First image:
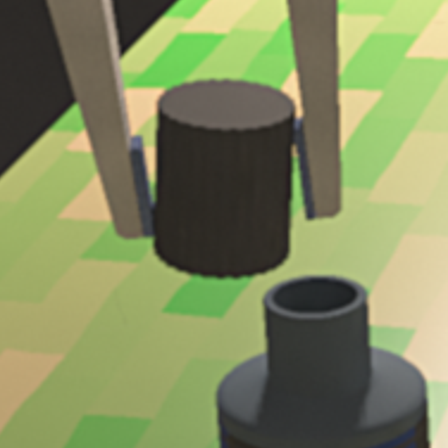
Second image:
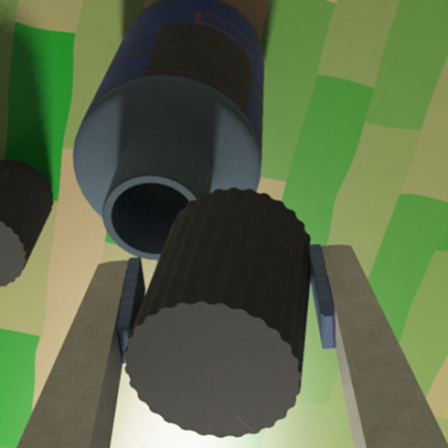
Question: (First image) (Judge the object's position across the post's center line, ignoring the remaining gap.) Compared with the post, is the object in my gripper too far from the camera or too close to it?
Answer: It's too far from the camera.
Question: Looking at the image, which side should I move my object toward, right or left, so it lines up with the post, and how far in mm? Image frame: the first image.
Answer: Right, 18 mm
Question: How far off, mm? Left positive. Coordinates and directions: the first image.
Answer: 18 mm
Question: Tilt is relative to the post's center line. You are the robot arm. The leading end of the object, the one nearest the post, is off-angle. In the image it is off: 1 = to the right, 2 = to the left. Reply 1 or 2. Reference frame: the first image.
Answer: 2
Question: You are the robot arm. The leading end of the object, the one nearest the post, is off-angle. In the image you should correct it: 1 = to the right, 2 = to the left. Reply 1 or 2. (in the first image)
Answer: 1
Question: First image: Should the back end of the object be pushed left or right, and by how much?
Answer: Left, 5.7°
